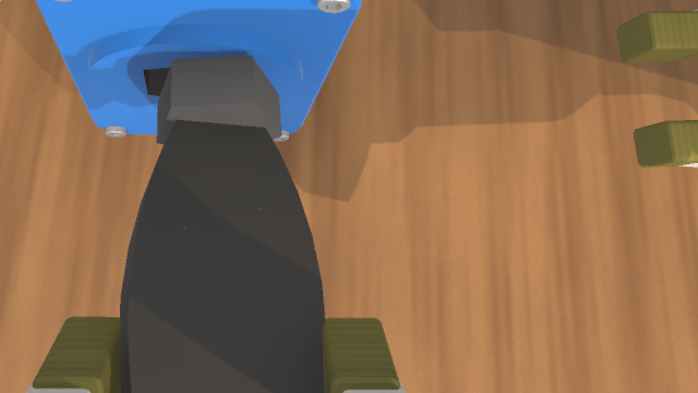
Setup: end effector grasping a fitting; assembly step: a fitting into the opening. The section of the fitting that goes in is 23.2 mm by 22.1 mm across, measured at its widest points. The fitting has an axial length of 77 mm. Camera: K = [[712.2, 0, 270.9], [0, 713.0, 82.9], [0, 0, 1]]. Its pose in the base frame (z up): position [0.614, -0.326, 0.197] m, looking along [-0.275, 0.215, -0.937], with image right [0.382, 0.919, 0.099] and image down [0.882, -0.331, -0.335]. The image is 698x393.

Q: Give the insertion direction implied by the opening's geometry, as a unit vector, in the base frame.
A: [-0.92, 0.38, 0.00]

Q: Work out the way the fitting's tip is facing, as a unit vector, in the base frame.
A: [-0.92, 0.34, -0.18]

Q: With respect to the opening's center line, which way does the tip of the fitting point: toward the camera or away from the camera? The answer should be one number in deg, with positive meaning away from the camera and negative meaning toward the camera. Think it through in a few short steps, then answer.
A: If it were straight, the fitting would be seen about 70° from end-on
It's seen about 60° from end-on
Its back end leans 70 - 60 = 10° toward the camera, so its tip points away from the camera
So: 10

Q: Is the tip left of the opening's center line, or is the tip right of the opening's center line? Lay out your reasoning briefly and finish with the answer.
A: Tip at (216, 83), opening at (196, 84)
Gap along the axis ≈ 3.1 mm
Pushed straight in, it lands at (217, 68)
Its miss has a component of 20.1 px right
Scale that way ≈ 5.16 px/mm
Offset = 20.1 / 5.16 = 3.9 mm
So: Right

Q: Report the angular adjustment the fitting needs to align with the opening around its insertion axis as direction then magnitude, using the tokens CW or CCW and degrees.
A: CCW 12

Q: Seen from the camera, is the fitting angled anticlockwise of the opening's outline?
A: No

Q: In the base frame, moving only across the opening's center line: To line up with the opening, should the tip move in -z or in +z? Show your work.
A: Move right ≈ -3.9 mm, along [0.38, 0.92, 0.00]
Move away from the camera ≈ 9.5 mm, along [0.00, 0.00, -1.00]
z: -3.9 × 0.0 + 9.5 × -1.0 = -9.5 mm
So: -z

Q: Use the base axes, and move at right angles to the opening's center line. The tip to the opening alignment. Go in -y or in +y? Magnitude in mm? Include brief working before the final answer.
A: Move right ≈ -3.9 mm, along [0.38, 0.92, 0.00]
Move away from the camera ≈ 9.5 mm, along [0.00, 0.00, -1.00]
y: -3.9 × 0.92 + 9.5 × 0.0 = -3.6 mm
So: -y, 3.6 mm

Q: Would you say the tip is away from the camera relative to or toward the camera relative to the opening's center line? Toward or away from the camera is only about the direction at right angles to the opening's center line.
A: Toward

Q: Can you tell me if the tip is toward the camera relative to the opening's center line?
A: Yes

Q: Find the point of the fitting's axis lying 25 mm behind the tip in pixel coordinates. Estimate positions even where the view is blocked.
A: (219, 211)

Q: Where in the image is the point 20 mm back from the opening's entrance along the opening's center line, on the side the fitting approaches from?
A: (193, 183)

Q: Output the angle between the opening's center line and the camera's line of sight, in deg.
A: 71 deg

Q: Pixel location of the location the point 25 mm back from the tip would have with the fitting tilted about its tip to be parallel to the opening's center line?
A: (213, 218)

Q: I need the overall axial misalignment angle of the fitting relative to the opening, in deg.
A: 11 deg
